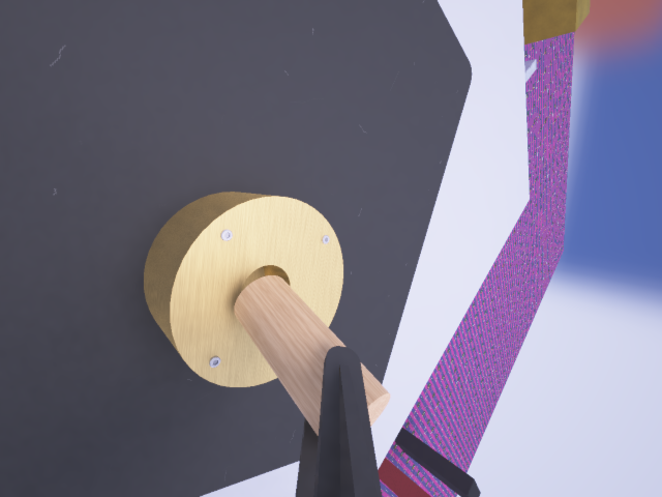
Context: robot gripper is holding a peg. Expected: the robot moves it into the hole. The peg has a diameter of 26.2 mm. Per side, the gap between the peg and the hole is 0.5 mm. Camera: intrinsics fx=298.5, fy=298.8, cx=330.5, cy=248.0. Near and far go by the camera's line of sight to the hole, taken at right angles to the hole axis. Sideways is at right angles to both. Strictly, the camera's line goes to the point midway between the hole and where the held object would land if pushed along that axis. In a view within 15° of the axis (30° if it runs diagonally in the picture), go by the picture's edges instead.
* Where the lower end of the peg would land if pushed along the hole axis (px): (256,296)

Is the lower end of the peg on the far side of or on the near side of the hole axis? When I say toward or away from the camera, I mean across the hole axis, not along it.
Near side

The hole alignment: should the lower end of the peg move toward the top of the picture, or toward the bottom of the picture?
Up

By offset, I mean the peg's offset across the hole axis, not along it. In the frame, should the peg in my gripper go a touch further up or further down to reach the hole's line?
up
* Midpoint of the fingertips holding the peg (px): (330,377)
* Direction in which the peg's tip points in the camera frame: [-0.63, -0.51, 0.58]

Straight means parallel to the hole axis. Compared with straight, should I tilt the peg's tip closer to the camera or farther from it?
Farther from the camera.

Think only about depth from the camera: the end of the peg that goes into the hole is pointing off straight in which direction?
Toward the camera

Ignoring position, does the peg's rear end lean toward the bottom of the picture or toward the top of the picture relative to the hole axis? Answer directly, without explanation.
Down

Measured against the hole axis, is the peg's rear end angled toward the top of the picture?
No
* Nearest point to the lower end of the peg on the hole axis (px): (272,295)
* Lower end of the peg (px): (261,299)
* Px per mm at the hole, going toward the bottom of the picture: 2.2
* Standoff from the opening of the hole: 4.7 mm
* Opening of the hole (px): (266,292)
